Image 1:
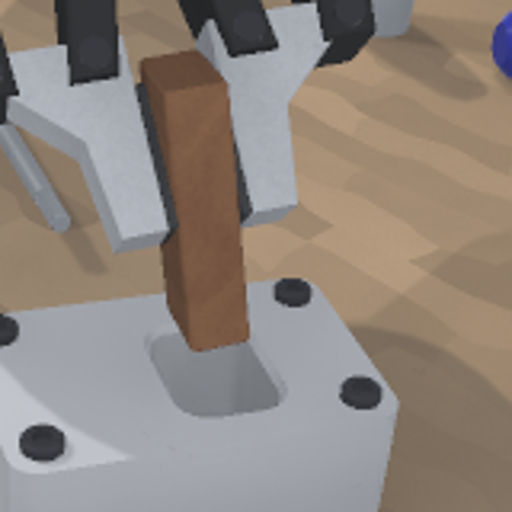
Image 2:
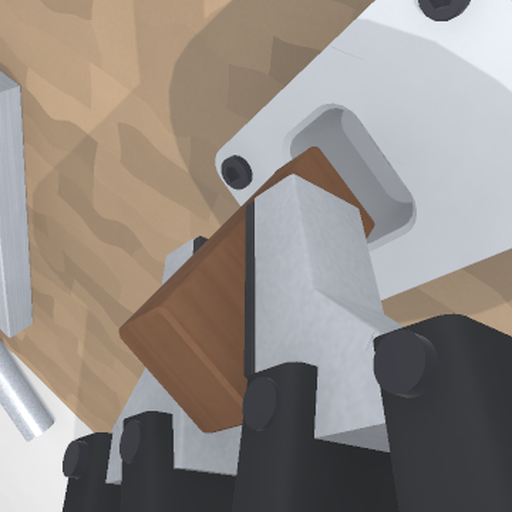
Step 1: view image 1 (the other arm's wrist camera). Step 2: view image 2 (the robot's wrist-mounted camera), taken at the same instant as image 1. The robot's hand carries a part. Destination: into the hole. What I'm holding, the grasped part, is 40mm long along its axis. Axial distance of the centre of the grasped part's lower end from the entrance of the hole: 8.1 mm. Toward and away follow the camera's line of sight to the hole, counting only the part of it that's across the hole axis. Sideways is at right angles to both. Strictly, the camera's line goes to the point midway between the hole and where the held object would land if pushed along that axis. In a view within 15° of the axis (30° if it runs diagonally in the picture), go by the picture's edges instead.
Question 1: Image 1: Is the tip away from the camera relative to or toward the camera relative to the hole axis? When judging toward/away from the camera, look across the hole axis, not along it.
Toward

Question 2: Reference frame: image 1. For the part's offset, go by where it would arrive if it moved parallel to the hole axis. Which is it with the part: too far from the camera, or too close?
Too close to the camera, 0.7 mm.
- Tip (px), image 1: (208, 324)
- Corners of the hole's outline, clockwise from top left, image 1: (143, 331), (238, 319), (289, 401), (188, 417)

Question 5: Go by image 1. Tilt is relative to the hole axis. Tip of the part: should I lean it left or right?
Left.

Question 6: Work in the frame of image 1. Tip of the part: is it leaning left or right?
Right.
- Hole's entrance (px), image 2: (345, 182)
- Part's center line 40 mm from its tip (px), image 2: (185, 374)
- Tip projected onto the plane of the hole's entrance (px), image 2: (352, 177)
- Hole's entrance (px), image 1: (214, 365)

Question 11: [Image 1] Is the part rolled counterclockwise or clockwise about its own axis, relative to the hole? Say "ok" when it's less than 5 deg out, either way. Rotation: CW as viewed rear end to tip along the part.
ok

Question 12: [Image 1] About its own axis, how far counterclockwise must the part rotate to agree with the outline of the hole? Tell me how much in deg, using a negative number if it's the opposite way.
3.5
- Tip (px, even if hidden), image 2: (325, 197)
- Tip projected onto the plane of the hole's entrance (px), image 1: (204, 367)
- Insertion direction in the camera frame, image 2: [0.61, -0.46, 0.65]
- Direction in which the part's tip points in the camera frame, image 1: [0.07, 0.86, 0.51]
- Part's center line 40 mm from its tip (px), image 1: (182, 72)

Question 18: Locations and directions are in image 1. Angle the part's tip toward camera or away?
away
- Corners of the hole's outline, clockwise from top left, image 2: (277, 149), (337, 99), (421, 218), (351, 254)
